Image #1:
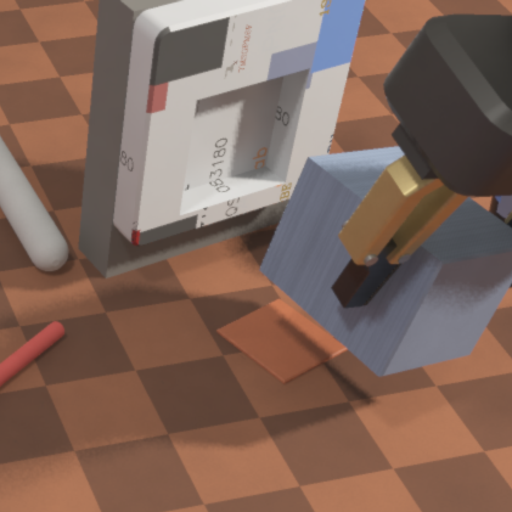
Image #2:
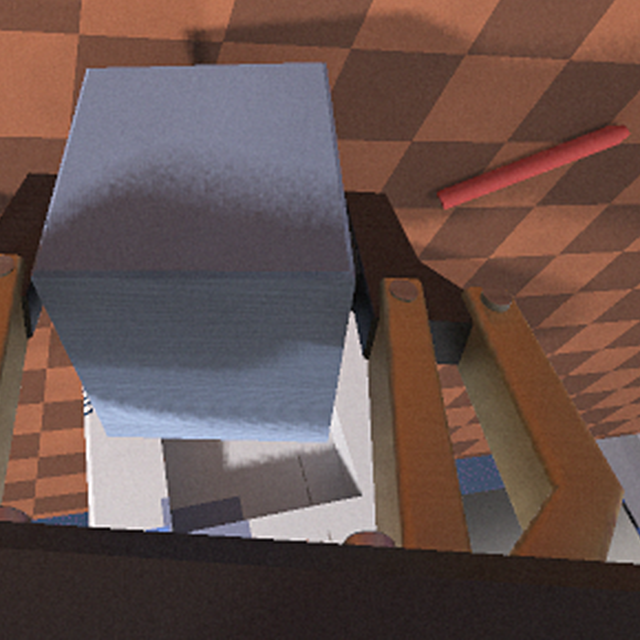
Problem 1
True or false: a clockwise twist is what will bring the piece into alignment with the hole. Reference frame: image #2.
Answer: False
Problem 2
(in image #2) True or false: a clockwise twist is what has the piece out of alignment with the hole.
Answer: True
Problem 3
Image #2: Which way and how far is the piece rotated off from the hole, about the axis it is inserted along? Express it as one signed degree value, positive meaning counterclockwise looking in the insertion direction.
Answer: -13°
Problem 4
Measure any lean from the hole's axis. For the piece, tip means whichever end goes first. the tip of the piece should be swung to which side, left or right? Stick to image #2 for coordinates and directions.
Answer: left
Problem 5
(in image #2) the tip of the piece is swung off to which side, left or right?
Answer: right
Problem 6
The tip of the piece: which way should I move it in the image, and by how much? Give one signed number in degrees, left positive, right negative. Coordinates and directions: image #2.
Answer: 4°
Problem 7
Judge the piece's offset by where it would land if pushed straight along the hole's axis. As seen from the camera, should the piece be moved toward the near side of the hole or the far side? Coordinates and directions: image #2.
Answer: near
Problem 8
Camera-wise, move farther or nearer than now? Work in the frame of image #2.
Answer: Nearer
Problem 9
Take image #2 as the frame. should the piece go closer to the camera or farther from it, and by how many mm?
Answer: closer to the camera, 2.2 mm
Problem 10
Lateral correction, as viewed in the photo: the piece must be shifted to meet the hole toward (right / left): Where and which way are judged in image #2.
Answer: Right
